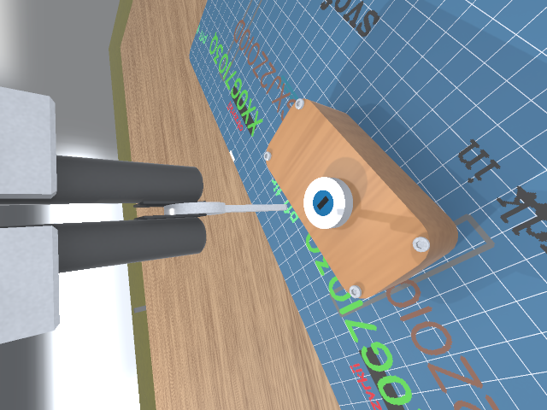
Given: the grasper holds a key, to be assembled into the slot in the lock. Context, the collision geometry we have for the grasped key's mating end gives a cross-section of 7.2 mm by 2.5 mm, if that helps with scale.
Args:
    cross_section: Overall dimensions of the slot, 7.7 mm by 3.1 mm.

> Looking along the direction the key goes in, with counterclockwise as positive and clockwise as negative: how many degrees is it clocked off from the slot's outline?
-35.6°
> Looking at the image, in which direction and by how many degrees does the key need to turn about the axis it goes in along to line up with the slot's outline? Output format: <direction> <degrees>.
counterclockwise 35.6
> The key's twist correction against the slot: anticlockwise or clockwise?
The twist correction is anticlockwise.
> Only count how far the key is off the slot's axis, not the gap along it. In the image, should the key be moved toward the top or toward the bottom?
Top
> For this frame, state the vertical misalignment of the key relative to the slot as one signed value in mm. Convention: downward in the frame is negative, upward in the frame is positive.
-1.8 mm
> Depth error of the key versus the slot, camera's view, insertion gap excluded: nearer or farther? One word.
farther
